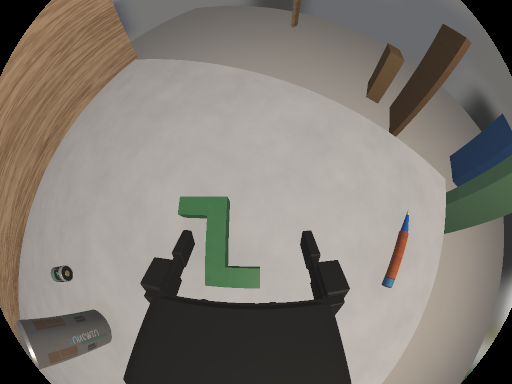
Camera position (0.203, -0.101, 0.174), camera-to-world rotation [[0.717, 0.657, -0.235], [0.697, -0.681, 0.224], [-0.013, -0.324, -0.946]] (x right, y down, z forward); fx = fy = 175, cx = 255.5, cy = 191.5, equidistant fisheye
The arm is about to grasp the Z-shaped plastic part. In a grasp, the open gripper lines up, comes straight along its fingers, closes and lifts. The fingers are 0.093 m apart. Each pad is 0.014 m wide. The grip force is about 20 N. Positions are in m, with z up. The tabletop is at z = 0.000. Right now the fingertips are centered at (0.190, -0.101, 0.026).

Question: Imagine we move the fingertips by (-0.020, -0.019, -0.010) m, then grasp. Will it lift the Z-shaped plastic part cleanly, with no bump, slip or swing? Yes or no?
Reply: Yes
